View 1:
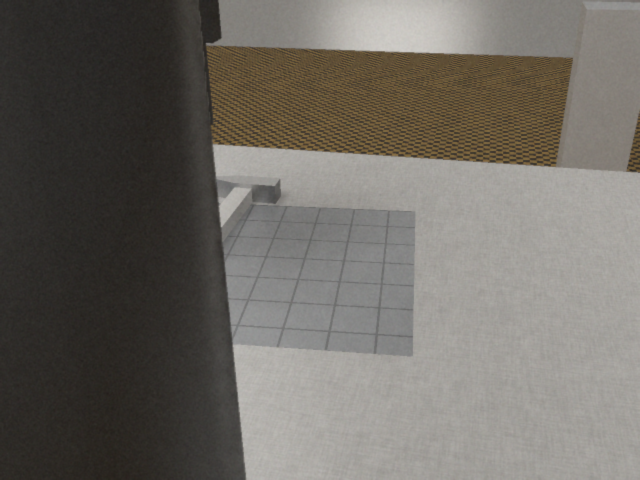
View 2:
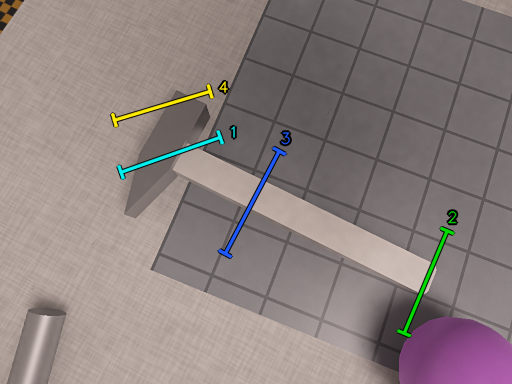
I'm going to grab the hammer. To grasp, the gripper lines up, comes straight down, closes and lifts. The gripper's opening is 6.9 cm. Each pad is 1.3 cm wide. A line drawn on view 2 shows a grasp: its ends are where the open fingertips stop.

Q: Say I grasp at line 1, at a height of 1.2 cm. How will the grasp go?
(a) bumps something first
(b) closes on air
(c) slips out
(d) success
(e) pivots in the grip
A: d

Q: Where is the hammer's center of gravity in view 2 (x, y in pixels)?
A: (184, 155)
